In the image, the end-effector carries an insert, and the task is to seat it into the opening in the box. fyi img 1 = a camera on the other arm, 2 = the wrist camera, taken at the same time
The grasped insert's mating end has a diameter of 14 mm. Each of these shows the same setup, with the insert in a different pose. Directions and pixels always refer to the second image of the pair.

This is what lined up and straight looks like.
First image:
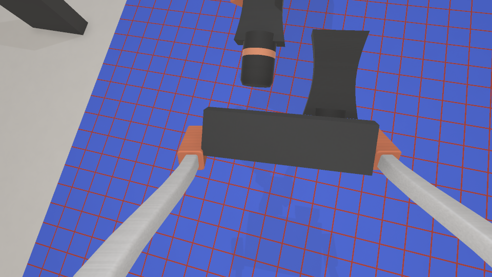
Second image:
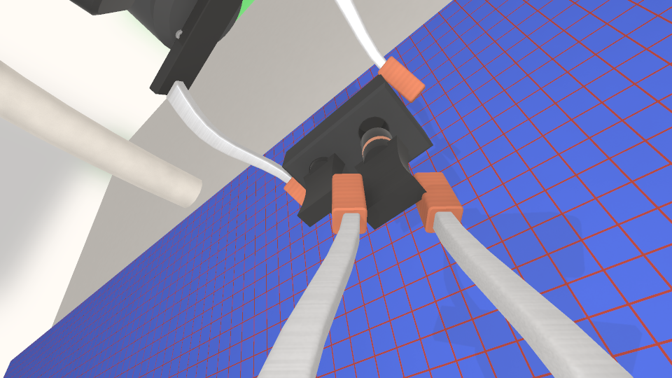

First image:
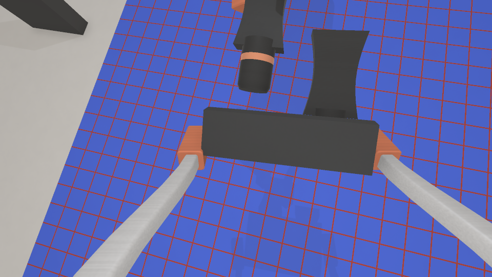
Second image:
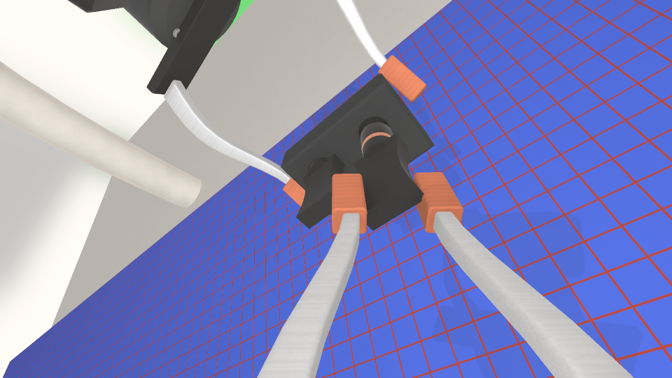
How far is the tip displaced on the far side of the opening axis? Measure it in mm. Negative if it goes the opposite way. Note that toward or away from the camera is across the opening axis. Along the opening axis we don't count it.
-1.7
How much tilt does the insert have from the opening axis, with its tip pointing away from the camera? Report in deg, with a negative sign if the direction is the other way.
-3.9
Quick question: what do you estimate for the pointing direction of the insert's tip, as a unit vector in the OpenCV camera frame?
[0.00, -0.57, 0.82]
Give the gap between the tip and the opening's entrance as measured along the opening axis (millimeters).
8.2 mm
